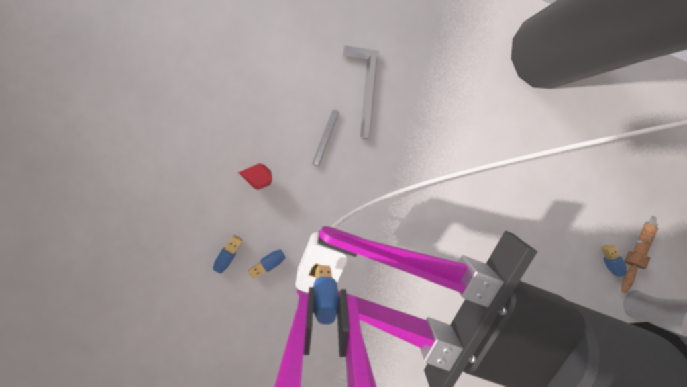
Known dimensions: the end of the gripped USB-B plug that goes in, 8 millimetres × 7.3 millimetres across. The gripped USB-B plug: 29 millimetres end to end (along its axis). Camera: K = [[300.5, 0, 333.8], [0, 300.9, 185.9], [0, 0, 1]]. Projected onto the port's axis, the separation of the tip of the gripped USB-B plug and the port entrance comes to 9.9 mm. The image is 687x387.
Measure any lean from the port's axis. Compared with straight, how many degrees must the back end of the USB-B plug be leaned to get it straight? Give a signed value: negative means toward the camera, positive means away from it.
-6°
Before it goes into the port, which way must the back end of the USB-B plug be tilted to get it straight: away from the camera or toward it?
The back end must be tilted 6° toward the camera.
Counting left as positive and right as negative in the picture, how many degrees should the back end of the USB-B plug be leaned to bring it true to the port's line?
2°
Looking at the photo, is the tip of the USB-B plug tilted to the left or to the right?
To the left.
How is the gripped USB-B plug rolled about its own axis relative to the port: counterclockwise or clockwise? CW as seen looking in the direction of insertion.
Counterclockwise
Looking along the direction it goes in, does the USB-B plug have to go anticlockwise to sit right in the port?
No
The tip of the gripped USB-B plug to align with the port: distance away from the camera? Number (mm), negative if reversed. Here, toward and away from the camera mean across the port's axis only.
+6.4
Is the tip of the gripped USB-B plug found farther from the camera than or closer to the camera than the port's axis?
Closer
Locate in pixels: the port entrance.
[318, 271]
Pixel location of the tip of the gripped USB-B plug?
[323, 270]
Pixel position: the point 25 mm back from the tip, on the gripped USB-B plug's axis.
[326, 308]
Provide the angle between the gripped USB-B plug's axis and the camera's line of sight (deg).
38°
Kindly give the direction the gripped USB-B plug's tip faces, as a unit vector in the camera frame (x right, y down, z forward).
[-0.07, -0.37, 0.93]
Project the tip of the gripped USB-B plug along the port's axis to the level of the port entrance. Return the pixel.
[323, 260]
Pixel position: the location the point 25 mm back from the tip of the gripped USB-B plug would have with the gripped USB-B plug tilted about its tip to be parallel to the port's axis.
[324, 303]
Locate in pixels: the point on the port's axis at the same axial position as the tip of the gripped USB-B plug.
[318, 282]
